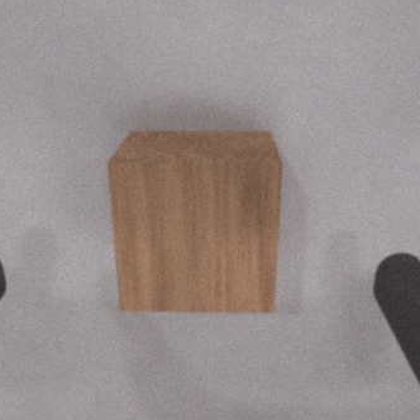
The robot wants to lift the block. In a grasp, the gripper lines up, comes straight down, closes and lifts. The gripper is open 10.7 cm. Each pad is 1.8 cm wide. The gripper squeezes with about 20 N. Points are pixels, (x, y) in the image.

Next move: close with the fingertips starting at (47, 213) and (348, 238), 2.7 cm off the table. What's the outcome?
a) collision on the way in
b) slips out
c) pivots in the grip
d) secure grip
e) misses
d
